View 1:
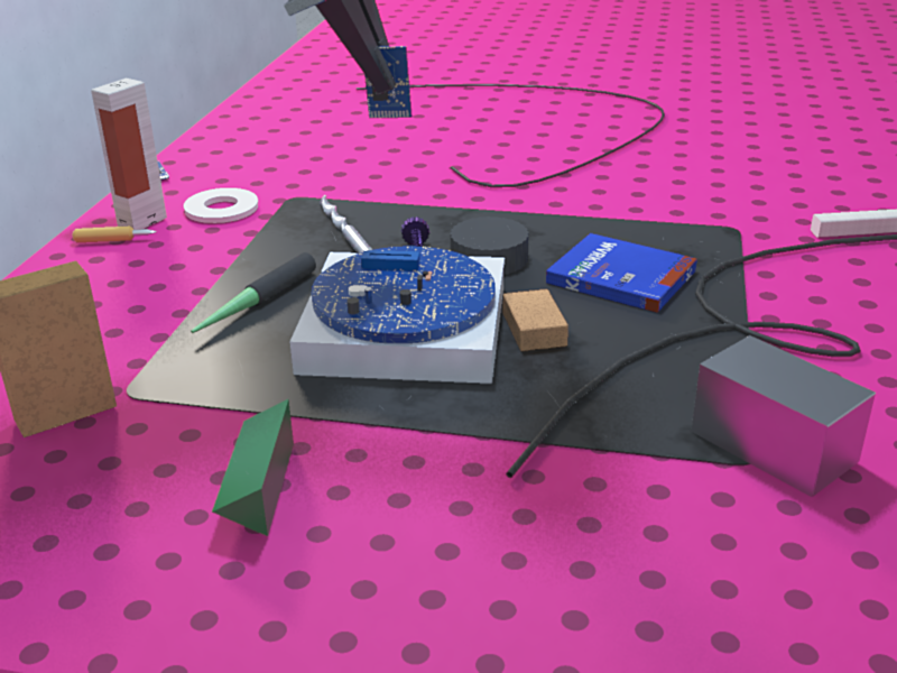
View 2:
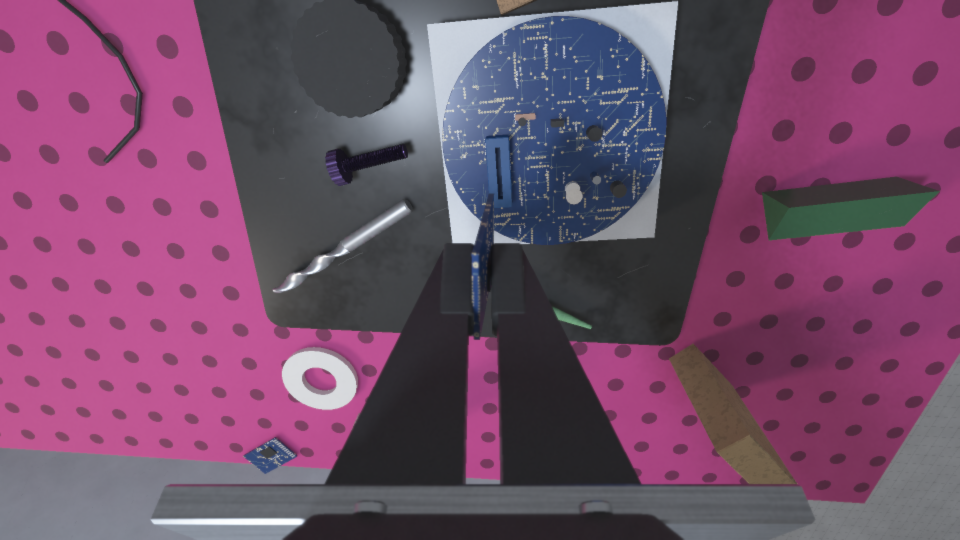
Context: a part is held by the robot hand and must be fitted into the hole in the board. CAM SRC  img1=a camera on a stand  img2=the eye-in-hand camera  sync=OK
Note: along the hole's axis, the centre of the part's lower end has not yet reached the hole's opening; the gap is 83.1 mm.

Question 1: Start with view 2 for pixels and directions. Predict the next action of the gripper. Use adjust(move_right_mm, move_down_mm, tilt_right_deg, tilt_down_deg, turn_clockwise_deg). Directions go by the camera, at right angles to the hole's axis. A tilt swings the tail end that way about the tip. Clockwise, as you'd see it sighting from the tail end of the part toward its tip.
adjust(0.9, 3.7, 4, -4, -4)
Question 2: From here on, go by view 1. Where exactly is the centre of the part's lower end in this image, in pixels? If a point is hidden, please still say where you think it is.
(390, 117)
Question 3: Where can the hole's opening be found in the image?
(390, 254)
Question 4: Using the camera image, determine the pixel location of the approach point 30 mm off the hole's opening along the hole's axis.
(388, 207)
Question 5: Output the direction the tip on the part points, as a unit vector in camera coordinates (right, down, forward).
[0.07, 0.89, 0.45]
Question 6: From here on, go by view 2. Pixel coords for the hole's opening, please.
(499, 174)
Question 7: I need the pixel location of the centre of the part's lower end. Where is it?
(491, 230)
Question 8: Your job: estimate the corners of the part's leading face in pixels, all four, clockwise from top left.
(488, 193), (494, 193), (493, 265), (488, 265)
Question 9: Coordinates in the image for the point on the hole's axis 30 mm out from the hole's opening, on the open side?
(497, 192)
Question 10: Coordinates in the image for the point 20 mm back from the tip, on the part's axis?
(484, 262)
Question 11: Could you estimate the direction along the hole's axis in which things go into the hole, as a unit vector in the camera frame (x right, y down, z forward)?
[0.05, -0.45, 0.89]
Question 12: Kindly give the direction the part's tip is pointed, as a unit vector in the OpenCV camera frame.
[0.11, -0.50, 0.86]
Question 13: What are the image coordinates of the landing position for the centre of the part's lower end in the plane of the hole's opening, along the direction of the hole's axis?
(497, 166)
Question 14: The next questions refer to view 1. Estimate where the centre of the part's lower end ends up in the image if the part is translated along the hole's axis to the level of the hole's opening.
(396, 254)
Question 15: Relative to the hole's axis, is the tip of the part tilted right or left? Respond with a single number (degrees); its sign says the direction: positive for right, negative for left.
2.6
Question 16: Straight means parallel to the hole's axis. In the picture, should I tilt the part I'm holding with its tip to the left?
Yes
